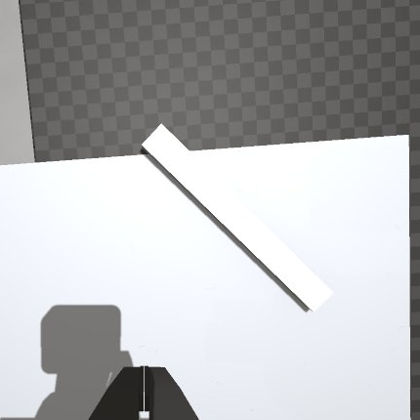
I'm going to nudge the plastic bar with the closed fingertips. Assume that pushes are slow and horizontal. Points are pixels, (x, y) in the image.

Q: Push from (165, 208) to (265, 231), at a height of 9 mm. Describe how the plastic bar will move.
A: It slides along with almost no turn.
